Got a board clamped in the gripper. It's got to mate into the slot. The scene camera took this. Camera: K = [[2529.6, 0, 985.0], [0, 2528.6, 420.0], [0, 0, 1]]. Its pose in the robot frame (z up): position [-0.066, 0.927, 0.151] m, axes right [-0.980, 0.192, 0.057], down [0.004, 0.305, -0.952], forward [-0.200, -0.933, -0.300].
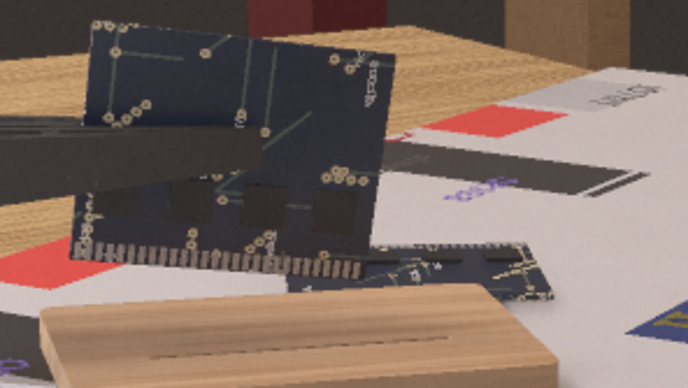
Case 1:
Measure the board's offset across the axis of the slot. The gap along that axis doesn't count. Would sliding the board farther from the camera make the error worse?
Yes
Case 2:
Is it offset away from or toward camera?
Away
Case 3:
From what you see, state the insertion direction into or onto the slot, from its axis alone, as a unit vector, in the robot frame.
[0.00, 0.00, -1.00]
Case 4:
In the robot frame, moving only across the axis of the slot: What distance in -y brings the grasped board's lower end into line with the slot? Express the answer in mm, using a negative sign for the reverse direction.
-13.5
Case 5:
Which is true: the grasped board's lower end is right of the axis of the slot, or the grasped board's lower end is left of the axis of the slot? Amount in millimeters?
15.5 mm left
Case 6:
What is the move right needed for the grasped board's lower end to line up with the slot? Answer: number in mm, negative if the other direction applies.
15.5
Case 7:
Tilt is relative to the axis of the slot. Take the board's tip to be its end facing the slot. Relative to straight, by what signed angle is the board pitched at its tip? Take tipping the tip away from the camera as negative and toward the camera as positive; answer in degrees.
-5°
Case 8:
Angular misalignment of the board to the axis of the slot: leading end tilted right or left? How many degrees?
8° left
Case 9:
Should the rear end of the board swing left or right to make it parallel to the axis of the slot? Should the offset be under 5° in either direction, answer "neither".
Left
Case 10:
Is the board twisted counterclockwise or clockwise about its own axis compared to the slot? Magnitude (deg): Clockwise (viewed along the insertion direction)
1° clockwise
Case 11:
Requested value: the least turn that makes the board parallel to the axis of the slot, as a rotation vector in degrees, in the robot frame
[4, 9, 0]
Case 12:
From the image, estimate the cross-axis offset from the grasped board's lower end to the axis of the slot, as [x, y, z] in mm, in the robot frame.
[-16.6, 13.5, 0.0]
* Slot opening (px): (303, 346)
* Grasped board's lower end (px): (220, 269)
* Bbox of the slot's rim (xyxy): [151, 335, 449, 358]
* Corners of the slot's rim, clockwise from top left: (151, 354), (446, 335), (449, 338), (152, 358)
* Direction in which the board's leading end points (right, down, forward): [-0.22, 0.92, 0.34]
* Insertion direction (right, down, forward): [-0.06, 0.95, 0.30]
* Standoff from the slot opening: 12.0 mm
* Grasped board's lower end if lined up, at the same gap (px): (302, 287)
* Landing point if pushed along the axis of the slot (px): (222, 327)
